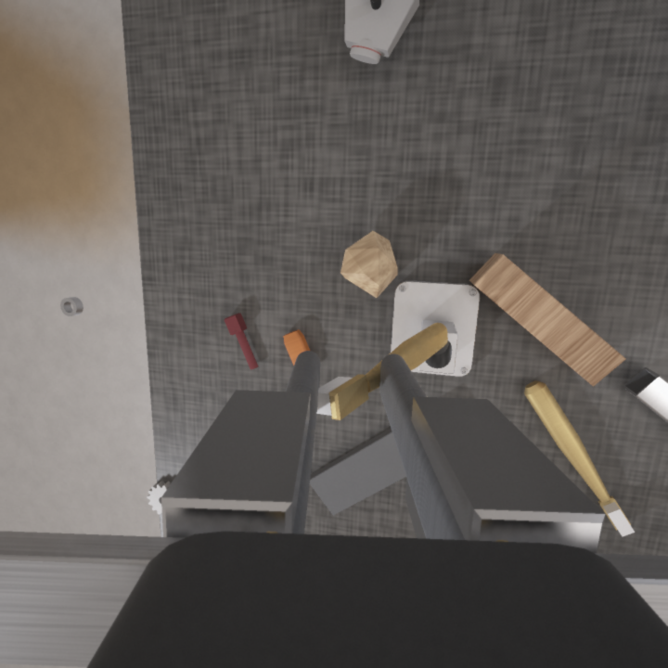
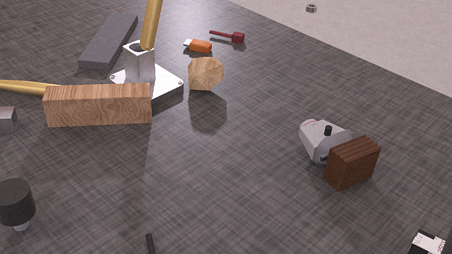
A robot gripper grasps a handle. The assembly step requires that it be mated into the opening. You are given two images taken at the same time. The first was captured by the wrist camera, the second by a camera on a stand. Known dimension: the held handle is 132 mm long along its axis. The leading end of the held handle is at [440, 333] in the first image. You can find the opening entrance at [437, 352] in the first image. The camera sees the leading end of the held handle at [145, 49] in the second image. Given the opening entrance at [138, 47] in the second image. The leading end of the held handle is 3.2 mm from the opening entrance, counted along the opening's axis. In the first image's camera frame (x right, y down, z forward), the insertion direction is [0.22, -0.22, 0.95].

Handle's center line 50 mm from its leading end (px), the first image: [412, 353]
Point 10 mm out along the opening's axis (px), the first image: [438, 356]
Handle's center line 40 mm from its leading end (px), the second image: [152, 12]
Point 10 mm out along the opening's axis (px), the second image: [137, 39]
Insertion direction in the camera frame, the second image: [-0.05, 0.79, 0.62]
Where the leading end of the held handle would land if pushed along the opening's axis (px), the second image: [145, 52]
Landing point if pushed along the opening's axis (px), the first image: [440, 332]

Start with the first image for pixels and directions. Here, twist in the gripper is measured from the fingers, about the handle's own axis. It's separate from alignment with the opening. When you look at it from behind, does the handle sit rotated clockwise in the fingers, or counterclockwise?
counterclockwise

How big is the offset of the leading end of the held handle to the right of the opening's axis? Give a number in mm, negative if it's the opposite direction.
+0.8

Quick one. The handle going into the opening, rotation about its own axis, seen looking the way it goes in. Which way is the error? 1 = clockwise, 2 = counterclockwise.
2

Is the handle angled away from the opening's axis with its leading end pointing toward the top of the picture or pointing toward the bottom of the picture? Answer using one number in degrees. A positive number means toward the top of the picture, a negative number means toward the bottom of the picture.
+1.7

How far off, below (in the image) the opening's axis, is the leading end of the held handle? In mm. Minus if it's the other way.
-13.6

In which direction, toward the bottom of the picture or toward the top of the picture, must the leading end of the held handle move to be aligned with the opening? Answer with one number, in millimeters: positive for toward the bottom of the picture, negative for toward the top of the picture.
+13.6

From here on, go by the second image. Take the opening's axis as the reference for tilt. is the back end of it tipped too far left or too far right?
right
